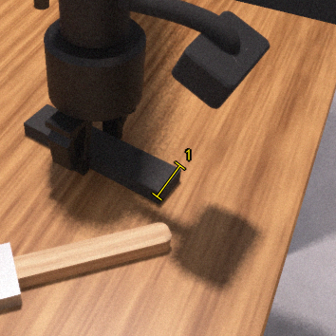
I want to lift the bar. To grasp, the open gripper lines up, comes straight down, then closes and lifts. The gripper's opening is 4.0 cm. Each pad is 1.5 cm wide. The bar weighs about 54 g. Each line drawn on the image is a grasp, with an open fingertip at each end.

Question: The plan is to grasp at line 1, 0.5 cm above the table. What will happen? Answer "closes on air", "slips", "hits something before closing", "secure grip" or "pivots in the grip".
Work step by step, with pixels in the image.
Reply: Open fingertips: (157, 196) and (180, 165)
Way in: a finger hits the bar at (149, 186).
Answer: hits something before closing
